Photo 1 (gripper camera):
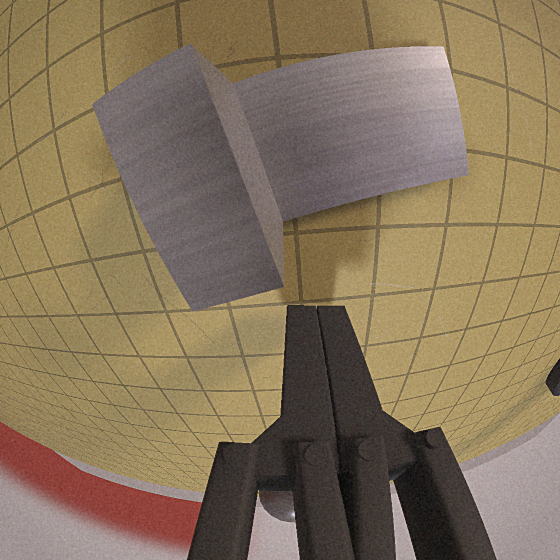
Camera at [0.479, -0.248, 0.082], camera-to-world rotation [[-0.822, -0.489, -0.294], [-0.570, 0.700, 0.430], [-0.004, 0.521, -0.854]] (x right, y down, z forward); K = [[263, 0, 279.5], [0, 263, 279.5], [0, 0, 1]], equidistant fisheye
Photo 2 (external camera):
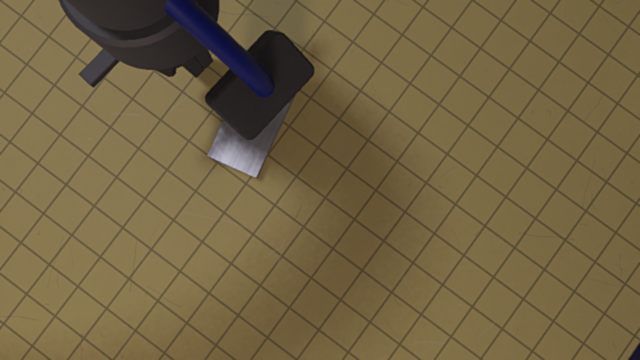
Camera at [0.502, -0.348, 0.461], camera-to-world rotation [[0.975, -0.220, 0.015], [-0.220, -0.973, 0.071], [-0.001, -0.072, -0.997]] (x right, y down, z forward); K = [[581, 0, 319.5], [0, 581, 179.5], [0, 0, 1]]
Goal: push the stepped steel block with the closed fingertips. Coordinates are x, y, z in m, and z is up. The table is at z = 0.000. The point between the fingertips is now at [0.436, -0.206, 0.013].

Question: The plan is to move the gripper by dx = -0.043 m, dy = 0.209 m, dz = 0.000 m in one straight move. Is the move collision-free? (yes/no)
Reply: yes
